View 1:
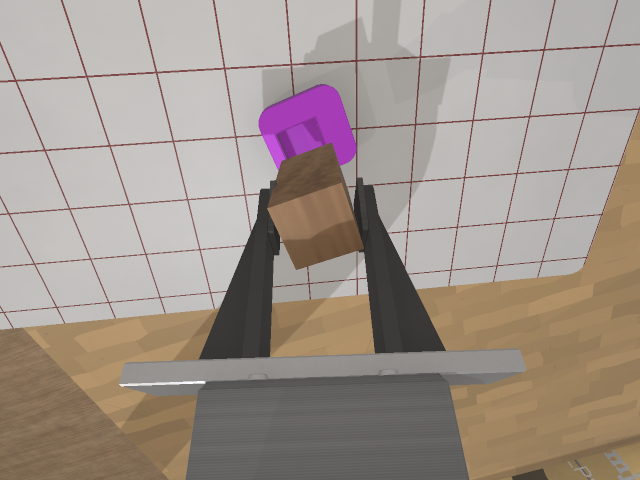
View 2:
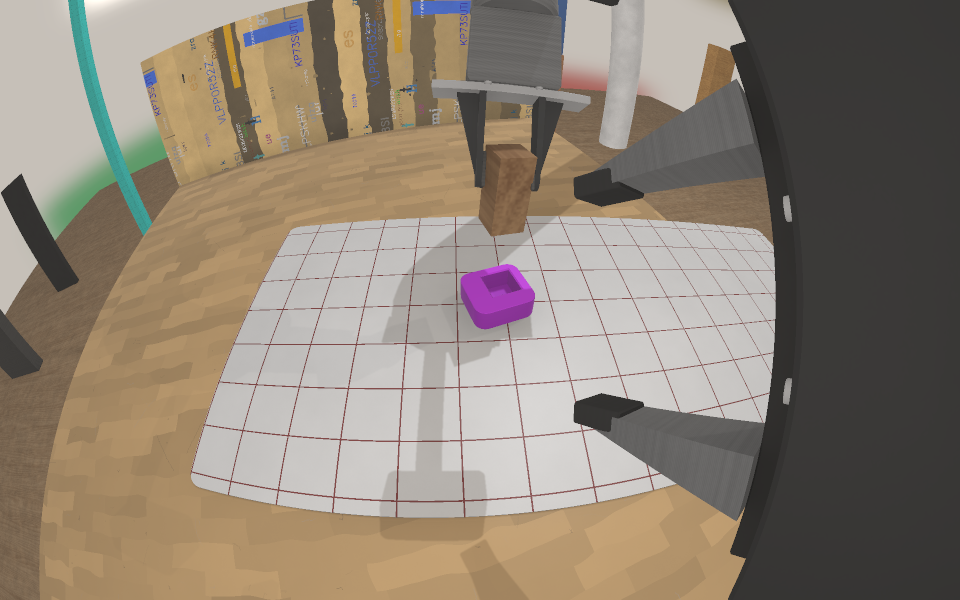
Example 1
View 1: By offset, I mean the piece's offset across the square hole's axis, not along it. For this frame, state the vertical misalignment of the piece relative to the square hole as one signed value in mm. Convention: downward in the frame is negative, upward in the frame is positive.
-3.4 mm
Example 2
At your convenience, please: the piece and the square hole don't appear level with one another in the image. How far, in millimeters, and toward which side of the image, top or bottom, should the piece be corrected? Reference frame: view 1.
Toward the top, 3.4 mm
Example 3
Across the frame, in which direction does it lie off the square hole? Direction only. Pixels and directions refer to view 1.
right
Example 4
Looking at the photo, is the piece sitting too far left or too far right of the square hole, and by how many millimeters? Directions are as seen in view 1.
Too far right, 3.2 mm
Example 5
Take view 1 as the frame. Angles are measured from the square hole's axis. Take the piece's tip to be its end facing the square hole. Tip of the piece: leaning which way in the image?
Right
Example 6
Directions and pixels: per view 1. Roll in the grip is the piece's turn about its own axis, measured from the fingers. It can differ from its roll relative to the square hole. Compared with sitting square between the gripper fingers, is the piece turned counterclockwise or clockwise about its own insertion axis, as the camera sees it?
Counterclockwise
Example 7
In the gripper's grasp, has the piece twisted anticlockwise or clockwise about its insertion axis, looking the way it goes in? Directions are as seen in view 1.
Anticlockwise
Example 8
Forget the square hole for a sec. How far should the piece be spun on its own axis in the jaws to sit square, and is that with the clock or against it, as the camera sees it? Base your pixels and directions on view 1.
18 degrees with the clock
